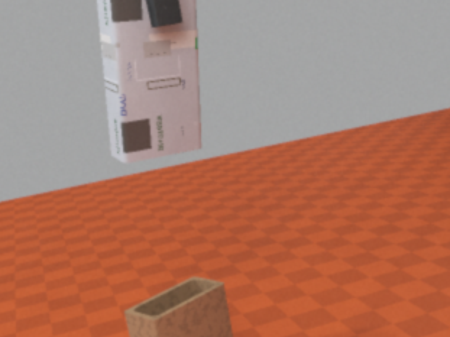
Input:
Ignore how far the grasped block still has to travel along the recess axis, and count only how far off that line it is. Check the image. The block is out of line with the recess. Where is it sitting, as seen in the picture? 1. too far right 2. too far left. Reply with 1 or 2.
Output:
1
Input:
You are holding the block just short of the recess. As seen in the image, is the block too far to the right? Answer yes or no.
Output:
Yes
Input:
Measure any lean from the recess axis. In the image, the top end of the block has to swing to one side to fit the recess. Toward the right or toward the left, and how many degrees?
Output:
Toward the left, 7°
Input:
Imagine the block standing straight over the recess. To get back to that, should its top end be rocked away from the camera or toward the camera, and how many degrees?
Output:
Away from the camera, 8 degrees.
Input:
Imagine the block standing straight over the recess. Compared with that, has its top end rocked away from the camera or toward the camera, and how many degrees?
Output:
Toward the camera, 8 degrees.
